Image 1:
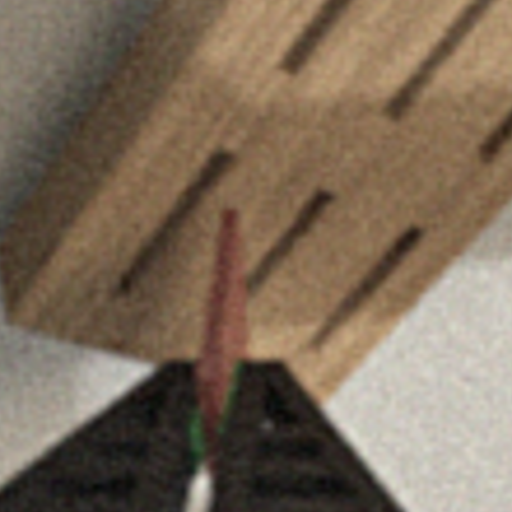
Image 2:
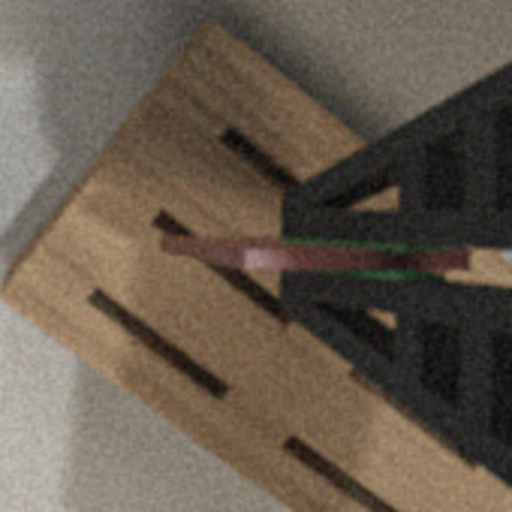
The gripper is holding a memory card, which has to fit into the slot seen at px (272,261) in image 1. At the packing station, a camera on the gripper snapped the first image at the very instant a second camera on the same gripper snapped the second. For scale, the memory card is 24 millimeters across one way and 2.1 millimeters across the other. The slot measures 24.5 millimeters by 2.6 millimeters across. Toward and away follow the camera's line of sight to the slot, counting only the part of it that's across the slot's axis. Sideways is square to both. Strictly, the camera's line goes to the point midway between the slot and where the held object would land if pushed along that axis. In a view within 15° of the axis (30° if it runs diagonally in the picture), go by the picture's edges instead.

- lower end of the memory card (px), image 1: (237, 291)
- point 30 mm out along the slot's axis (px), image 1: (326, 445)
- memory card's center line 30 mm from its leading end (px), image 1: (216, 455)
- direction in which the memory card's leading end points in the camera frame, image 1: [0.00, -0.65, 0.76]
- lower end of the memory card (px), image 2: (248, 244)
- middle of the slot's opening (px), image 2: (224, 268)
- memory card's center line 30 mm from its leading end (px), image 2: (351, 258)
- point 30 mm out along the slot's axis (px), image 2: (257, 356)
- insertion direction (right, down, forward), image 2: [0.02, -0.25, 0.97]
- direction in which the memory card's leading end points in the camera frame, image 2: [-0.18, -0.01, 0.98]
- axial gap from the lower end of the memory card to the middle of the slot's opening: 6.1 mm
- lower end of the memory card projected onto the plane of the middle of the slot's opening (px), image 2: (242, 231)
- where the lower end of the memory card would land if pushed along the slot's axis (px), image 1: (228, 256)

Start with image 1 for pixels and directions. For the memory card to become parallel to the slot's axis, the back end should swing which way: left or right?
right

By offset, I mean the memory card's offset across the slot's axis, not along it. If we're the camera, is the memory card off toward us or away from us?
toward us

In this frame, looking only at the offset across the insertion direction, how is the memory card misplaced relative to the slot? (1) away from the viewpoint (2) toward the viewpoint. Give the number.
2

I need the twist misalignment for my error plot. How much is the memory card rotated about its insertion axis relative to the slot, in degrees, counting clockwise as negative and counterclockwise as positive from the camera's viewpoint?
36°

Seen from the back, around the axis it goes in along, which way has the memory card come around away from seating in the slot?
Counterclockwise

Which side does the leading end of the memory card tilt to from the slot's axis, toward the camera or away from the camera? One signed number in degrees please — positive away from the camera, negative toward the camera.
13

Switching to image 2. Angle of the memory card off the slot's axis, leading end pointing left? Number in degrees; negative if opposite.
16

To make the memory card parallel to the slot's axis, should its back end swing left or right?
left
